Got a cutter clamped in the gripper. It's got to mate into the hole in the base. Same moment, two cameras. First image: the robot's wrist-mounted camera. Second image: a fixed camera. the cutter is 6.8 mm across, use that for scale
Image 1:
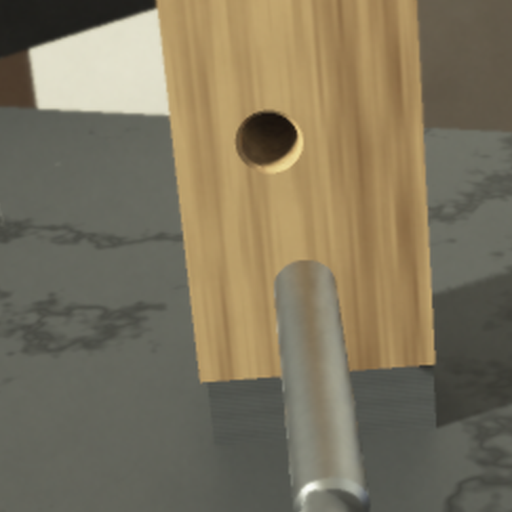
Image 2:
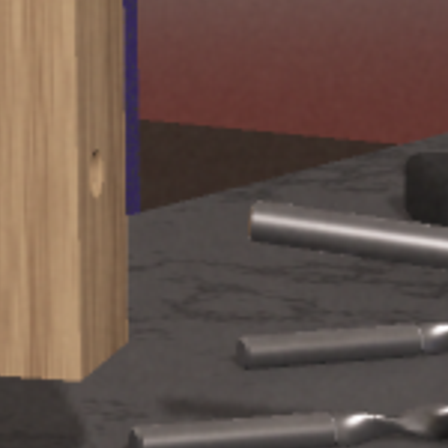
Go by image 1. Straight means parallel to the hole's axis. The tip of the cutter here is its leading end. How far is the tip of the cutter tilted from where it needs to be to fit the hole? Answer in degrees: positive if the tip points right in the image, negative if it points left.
-2°

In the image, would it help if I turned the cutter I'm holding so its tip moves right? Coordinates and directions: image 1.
Yes

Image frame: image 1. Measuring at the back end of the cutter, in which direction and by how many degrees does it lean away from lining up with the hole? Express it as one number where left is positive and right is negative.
-2°

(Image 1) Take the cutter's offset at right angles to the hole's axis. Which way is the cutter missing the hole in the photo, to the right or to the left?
It's missing it to the right.

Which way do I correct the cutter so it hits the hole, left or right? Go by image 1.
left

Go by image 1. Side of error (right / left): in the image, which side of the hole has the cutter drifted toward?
Right

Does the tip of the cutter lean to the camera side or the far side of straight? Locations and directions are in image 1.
It leans to the camera side, by 6°.

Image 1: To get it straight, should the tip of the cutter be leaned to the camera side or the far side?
Lean it 6° to the far side.

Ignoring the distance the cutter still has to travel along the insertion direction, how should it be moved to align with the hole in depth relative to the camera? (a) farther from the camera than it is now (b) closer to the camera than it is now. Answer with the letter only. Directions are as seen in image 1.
b

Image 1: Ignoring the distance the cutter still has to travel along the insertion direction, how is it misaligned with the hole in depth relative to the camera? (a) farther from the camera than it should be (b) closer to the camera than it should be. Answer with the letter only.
a
